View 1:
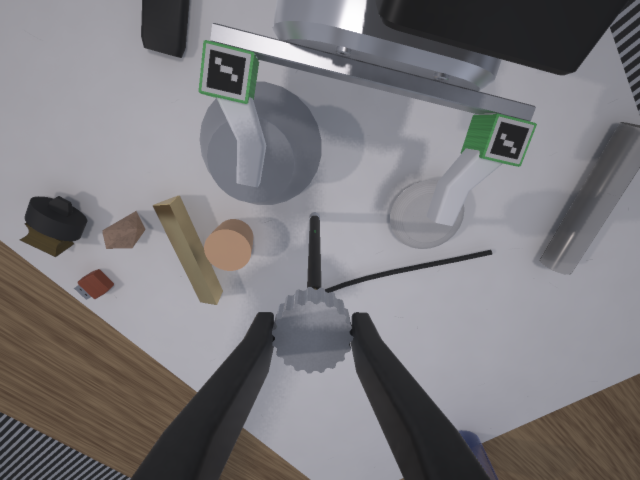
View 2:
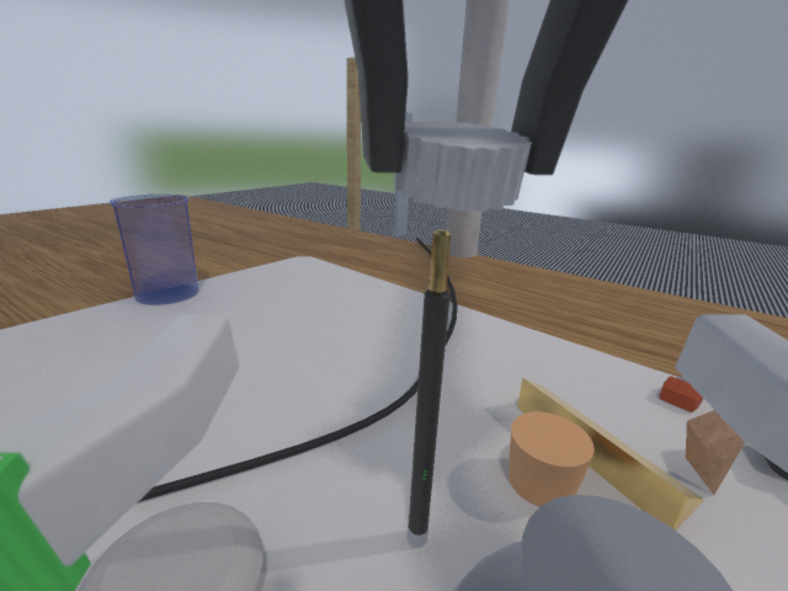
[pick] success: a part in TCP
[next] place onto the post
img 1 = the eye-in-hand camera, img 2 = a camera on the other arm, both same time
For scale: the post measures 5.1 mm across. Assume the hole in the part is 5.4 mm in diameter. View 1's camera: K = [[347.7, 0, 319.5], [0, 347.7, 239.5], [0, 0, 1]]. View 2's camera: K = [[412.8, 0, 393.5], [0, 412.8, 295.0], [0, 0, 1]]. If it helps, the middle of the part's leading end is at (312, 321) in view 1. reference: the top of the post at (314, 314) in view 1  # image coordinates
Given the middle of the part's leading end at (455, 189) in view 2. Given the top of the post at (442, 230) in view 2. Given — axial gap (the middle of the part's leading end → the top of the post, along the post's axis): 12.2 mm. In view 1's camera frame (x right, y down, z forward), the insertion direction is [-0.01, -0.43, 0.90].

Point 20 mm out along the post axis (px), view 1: (314, 343)
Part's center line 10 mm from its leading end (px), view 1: (312, 333)
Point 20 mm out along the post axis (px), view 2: (448, 156)
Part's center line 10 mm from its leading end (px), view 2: (461, 149)
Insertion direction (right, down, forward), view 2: [-0.04, 0.93, 0.38]
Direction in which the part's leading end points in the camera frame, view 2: [-0.07, 0.84, 0.53]
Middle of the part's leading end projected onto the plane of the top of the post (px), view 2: (450, 234)
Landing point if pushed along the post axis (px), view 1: (312, 304)

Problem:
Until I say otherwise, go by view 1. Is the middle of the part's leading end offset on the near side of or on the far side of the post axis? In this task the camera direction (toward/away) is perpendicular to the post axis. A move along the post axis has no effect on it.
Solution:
Near side

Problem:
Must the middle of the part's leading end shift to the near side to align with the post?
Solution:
No

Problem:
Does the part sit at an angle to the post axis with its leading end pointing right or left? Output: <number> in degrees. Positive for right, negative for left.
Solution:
0

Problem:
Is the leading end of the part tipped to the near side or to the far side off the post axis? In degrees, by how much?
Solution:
10 deg to the far side

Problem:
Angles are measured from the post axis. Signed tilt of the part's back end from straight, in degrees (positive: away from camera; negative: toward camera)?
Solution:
-10°
